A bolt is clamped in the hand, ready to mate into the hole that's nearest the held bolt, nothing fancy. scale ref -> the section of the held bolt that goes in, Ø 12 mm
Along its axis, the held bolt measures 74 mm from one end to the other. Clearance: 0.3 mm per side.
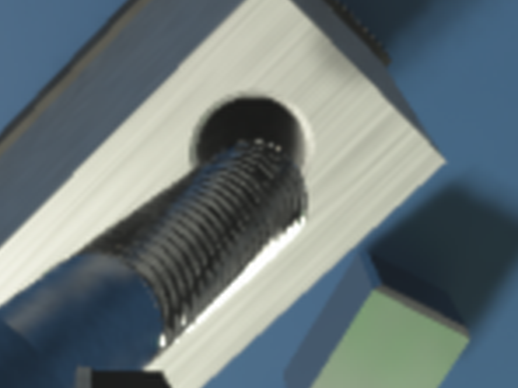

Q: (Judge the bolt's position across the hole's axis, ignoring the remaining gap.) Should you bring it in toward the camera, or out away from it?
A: Out away from it
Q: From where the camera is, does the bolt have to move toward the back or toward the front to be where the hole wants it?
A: back
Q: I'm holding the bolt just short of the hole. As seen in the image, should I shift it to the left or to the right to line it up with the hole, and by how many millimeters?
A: To the right, 0.7 mm
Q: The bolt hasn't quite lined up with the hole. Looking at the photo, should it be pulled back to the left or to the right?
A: It should be pulled back to the right.
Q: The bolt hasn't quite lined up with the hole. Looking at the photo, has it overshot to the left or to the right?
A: It has overshot to the left.
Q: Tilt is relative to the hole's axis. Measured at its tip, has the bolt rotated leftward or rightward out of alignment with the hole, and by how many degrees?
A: Rightward, 24°
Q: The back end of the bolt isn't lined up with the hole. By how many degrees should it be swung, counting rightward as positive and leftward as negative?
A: +24°
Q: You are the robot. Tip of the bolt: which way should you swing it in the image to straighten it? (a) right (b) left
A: b
